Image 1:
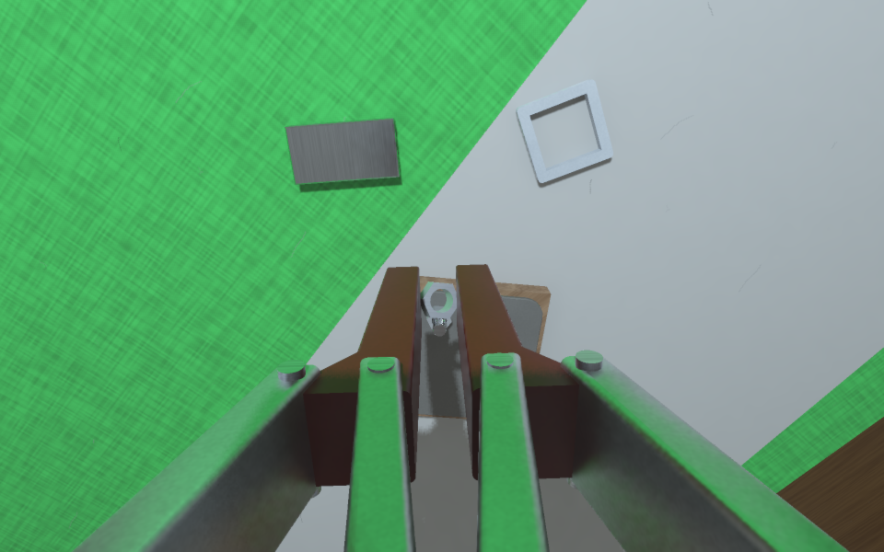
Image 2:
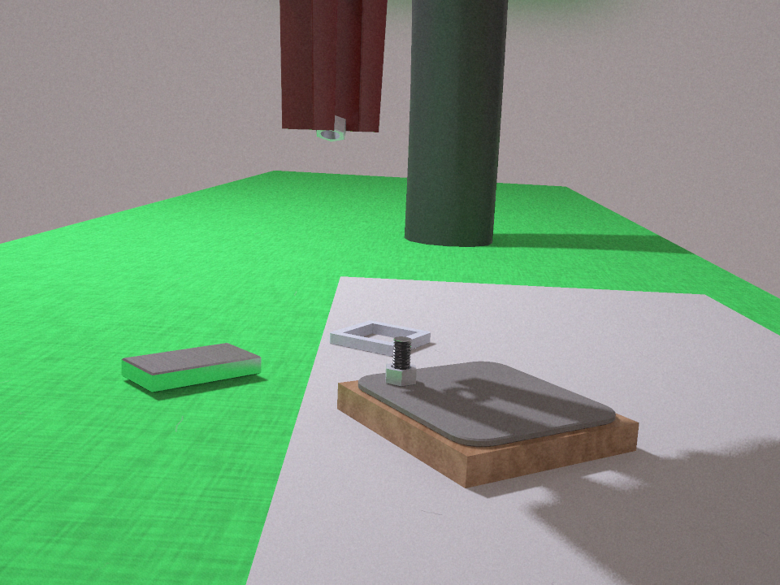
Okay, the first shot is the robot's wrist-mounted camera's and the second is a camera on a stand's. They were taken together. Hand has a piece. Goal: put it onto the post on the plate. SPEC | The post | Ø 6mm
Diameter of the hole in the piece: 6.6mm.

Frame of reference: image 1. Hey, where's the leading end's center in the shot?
x=435, y=299

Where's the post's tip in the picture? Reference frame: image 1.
x=439, y=330

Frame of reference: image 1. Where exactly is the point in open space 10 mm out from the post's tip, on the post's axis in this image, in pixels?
x=440, y=342

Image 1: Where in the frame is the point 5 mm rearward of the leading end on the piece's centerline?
x=441, y=300

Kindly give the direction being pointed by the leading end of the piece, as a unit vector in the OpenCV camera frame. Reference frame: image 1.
[-0.34, -0.03, 0.94]

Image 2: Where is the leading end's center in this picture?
x=330, y=135

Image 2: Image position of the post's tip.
x=402, y=338

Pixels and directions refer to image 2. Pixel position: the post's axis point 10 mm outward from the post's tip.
x=404, y=308

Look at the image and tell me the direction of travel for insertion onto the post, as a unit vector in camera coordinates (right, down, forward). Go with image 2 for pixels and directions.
[-0.05, 0.98, 0.19]

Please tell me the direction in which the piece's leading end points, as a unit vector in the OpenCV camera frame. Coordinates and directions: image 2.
[-0.11, 0.96, -0.27]

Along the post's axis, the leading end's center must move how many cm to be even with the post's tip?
6.2 cm

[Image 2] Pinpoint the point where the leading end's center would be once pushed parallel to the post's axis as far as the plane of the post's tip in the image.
x=323, y=312

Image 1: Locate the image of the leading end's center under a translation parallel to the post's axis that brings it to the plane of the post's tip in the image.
x=434, y=234

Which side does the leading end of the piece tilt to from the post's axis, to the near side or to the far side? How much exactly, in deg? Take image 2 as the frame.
Near side, 27°

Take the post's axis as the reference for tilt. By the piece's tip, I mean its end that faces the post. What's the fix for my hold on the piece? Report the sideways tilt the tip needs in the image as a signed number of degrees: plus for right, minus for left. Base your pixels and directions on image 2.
4°

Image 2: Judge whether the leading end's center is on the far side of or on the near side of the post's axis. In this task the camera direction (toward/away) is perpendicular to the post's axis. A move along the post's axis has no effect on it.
Far side

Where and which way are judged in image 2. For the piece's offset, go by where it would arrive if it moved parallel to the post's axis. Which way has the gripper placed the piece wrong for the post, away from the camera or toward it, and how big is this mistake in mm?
Away from the camera, 33 mm.

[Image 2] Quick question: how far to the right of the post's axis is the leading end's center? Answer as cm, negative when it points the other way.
-2.7
